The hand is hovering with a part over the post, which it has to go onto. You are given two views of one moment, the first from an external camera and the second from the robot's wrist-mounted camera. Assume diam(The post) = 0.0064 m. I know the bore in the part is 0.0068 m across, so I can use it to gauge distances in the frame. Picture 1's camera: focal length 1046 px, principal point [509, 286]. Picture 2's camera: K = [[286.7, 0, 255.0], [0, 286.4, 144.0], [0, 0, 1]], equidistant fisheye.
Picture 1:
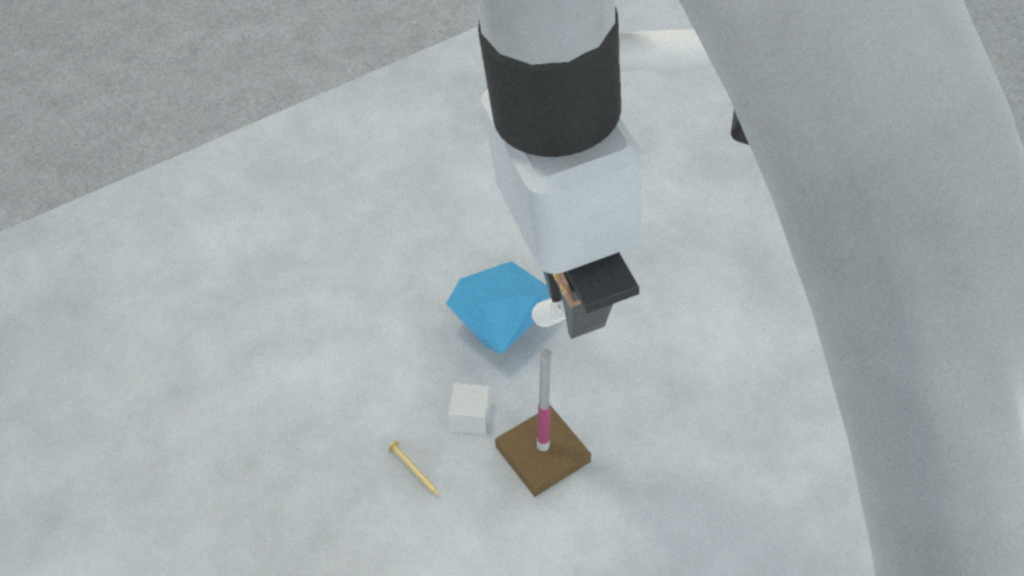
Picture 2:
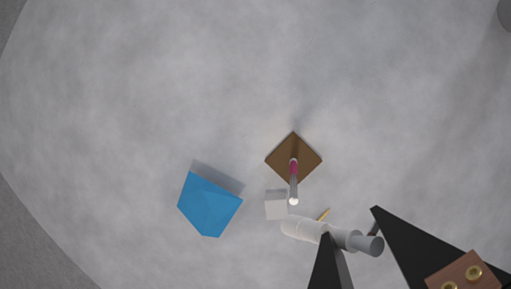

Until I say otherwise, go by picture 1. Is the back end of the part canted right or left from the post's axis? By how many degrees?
Right, 14°
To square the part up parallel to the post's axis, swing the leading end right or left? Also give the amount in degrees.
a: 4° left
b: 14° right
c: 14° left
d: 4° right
b
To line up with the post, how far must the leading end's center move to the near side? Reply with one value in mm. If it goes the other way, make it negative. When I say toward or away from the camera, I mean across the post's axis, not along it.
+2.5
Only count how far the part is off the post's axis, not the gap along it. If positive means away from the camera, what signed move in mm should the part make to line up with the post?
-2.5 mm
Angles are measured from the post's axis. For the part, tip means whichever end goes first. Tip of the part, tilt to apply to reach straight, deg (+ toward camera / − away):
32°
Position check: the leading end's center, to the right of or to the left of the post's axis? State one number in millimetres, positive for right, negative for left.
-1.6
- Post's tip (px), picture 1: [545, 352]
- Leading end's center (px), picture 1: [543, 314]
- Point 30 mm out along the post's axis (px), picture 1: [546, 320]
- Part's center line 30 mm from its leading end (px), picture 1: [557, 309]
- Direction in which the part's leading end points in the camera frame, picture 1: [-0.21, 0.12, 0.97]
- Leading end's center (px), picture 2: [289, 224]
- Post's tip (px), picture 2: [293, 201]
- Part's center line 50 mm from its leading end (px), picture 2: [338, 237]
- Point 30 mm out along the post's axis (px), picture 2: [293, 220]
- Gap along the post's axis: 32.5 mm
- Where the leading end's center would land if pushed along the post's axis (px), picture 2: [290, 203]
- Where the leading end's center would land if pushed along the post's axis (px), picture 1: [543, 349]
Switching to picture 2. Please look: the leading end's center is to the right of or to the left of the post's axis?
Left
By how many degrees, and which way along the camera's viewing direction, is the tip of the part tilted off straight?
21° away from the camera
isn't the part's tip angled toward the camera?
no
